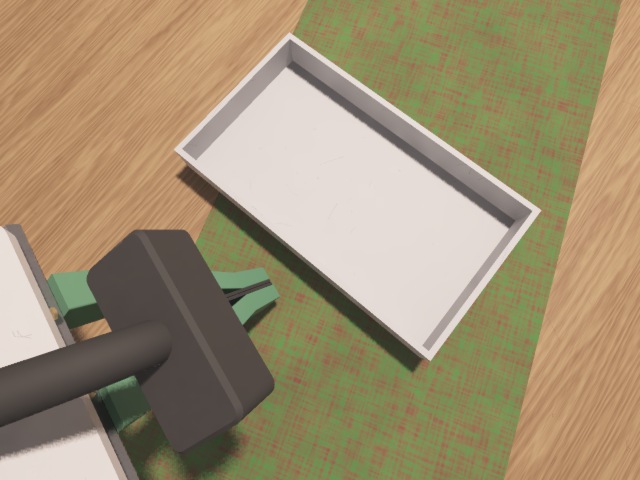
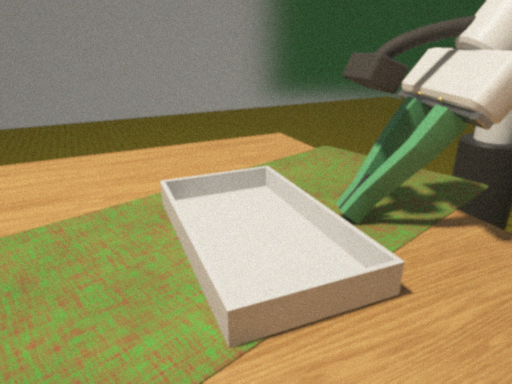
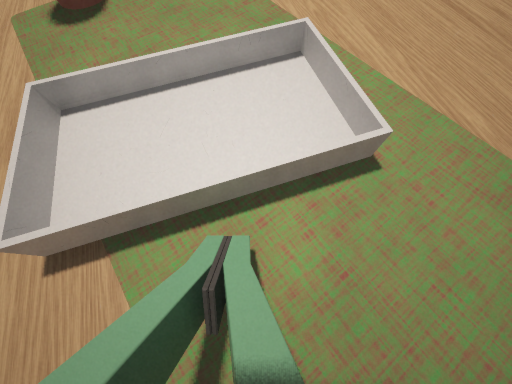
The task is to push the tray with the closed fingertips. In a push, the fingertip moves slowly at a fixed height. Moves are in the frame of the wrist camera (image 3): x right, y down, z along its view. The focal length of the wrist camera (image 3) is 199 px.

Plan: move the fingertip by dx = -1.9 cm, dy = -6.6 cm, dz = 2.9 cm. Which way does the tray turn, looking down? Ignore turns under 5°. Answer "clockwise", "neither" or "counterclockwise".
neither

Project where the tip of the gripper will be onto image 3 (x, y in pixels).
(207, 143)
